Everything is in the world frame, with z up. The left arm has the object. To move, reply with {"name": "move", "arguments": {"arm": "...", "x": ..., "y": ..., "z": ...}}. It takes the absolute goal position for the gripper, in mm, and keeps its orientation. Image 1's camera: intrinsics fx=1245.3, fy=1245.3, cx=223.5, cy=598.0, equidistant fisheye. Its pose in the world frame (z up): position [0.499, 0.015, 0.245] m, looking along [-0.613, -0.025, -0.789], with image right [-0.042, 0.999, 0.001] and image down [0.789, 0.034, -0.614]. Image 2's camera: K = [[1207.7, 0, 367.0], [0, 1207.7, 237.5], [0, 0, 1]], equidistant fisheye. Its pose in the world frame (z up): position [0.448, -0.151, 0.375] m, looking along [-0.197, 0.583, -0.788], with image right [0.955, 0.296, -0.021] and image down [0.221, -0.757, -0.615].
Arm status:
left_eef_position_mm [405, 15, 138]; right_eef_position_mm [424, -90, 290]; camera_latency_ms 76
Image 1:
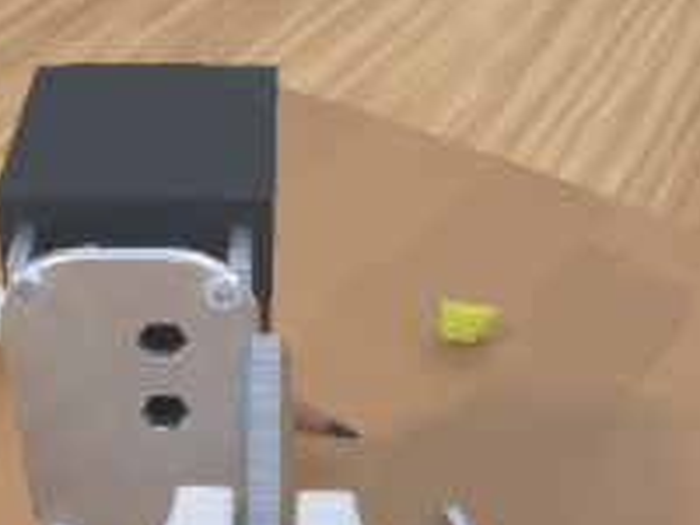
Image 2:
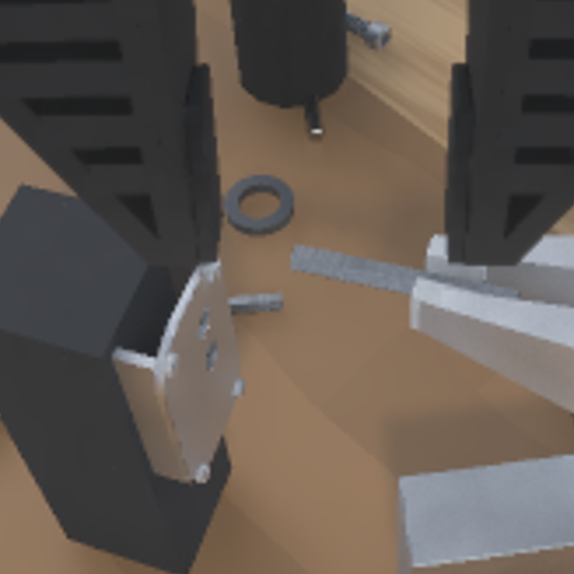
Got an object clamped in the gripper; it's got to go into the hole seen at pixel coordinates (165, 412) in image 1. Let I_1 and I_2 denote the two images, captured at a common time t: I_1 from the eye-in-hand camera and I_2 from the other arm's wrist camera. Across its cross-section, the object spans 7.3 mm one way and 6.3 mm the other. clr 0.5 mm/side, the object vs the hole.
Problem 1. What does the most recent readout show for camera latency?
76 ms
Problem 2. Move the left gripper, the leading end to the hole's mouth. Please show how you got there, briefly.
Now at [405, 15, 138]
Move by [-20, -16, -31]
x: 405 - 20 = 385
y: 15 - 16 = -1
z: 138 - 31 = 107
=> {"name": "move", "arguments": {"arm": "left", "x": 385, "y": -1, "z": 107}}
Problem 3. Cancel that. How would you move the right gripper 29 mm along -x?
{"name": "move", "arguments": {"arm": "right", "x": 395, "y": -90, "z": 290}}
